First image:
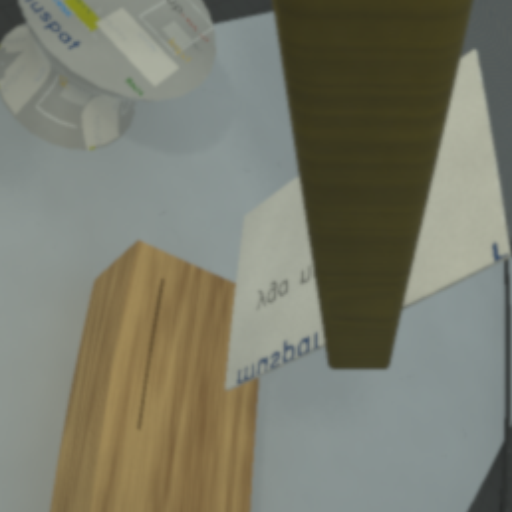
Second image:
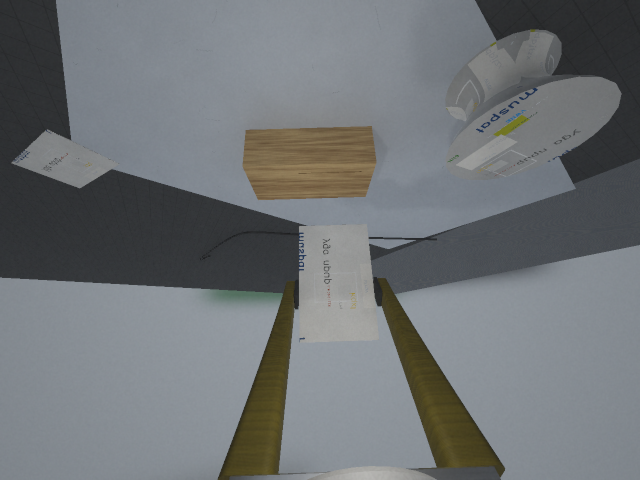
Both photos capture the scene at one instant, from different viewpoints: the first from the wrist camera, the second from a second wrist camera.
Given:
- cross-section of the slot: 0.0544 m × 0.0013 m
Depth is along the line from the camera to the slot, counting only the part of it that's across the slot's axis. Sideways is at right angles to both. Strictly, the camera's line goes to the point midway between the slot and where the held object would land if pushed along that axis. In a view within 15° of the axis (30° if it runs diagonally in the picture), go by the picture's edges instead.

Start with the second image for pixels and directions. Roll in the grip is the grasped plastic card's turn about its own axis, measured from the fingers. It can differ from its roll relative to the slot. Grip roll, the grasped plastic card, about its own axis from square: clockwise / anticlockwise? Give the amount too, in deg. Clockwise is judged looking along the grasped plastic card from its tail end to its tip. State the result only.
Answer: 0 degrees

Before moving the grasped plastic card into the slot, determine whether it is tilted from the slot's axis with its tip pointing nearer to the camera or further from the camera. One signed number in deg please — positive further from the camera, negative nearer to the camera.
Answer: 0
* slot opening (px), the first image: [150, 350]
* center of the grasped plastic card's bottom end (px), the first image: [235, 297]
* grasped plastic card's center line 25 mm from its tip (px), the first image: [293, 261]
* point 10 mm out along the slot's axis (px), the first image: [165, 341]
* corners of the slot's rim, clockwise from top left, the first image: [160, 281], [163, 282], [141, 426], [137, 425]
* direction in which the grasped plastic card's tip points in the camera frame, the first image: [-0.68, 0.42, 0.60]
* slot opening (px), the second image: [330, 172]
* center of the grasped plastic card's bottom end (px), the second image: [332, 225]
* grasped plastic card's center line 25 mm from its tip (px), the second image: [334, 255]
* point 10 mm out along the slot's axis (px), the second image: [330, 182]
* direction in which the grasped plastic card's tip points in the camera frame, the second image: [-0.03, -0.94, 0.35]
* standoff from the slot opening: 50 mm
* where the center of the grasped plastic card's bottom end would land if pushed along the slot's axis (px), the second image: [330, 172]
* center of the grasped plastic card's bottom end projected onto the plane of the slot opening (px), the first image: [150, 350]
